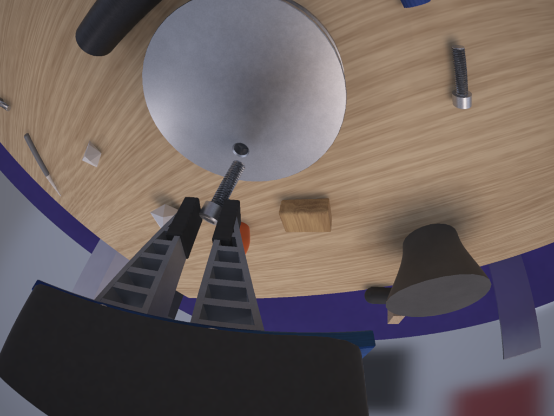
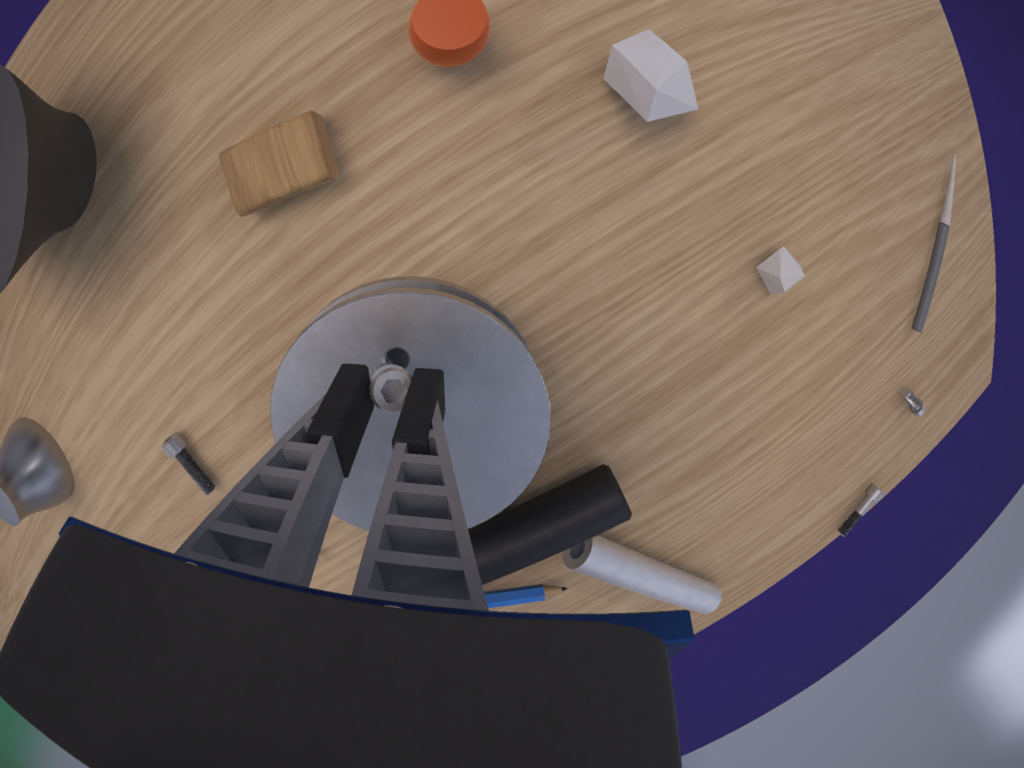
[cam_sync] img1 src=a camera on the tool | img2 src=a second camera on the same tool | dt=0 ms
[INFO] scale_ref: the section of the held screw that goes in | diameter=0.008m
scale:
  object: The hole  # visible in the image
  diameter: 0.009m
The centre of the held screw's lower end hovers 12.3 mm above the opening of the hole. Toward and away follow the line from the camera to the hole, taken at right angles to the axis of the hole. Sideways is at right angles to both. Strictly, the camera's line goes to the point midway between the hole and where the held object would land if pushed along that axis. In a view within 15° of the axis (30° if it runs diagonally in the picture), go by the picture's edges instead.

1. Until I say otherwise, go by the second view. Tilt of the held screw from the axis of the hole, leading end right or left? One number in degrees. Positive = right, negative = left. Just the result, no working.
-6
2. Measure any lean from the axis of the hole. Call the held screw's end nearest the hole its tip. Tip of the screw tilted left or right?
Left
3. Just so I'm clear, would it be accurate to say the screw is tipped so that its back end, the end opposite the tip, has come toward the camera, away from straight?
Yes
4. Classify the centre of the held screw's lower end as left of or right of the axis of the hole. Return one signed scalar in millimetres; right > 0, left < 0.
-3.0
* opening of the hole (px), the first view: [240, 150]
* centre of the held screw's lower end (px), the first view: [239, 164]
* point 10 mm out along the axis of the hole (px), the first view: [235, 160]
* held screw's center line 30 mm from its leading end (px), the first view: [213, 211]
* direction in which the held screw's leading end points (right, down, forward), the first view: [0.38, -0.85, 0.37]
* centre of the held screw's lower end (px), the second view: [384, 374]
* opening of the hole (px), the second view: [397, 360]
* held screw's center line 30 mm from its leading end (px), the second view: [392, 387]
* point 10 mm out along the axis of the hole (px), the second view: [394, 372]
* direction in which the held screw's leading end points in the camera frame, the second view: [-0.32, -0.14, 0.94]
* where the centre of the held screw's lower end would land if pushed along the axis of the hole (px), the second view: [388, 360]
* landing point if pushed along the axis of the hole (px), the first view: [245, 151]
